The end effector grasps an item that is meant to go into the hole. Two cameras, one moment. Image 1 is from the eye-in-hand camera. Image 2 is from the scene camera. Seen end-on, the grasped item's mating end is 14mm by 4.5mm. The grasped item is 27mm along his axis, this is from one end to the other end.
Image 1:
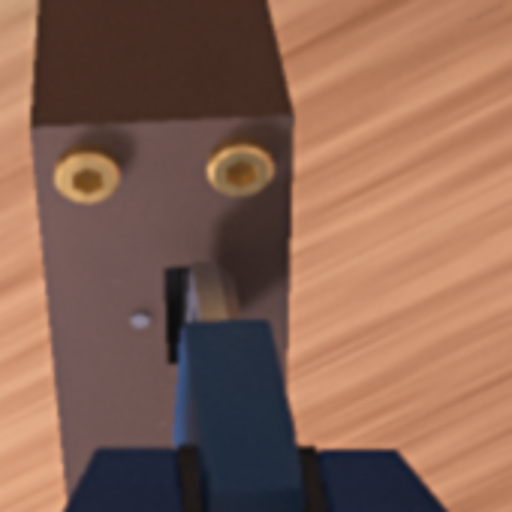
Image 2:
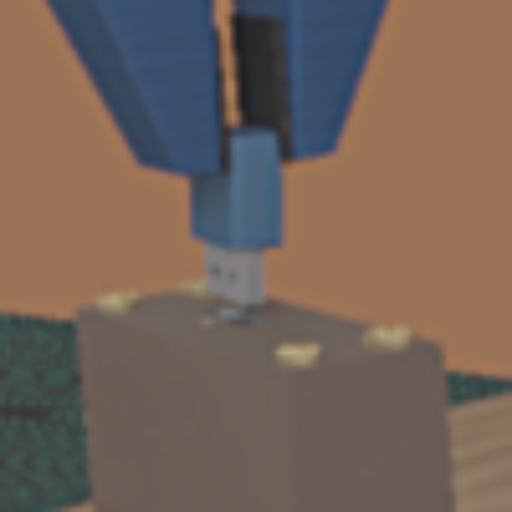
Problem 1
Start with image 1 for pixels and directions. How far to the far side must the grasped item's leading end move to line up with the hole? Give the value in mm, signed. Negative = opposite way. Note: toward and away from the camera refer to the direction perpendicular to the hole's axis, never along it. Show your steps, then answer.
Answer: Image 1: leading end at (208, 308), hole at (189, 316)
Image 2: leading end at (238, 298), hole at (239, 316)
Let g be the gap along the axis, d the offset away from image 1's camera, and s the offset to the right in image 1
s ≈ 2.1 mm
In image 1 it looks -0.6 mm out along the axis: 0.73 g + 0.68 d - 0.01 s = -0.6
In image 2 it looks 2.9 mm out along the axis: 0.98 g - 0.17 d + 0.11 s = 2.9
Solving: g = 2.2 mm, d = -3.2 mm
Final answer: 3.2

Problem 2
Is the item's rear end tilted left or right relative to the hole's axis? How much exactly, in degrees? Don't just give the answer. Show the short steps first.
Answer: Leading end at (208, 308)
20 mm back along its center line: (237, 476)
If it were straight, that would be at (226, 475)
The difference has a component of 11.0 px right
At about 10.84 px/mm, that's 11.0 / 10.84 = 1.0 mm
Its rear end leans asin(1.0 / 20) = 3° that way, so its leading end points left
Final answer: 3° right
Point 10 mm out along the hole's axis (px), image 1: (196, 391)
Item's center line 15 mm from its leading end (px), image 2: (235, 206)
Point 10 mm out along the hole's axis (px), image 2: (234, 254)
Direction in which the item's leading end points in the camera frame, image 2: [0.05, 0.99, 0.11]
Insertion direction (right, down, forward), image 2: [0.10, 0.99, 0.12]
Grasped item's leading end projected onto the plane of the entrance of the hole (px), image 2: (239, 311)
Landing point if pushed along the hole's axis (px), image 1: (206, 293)
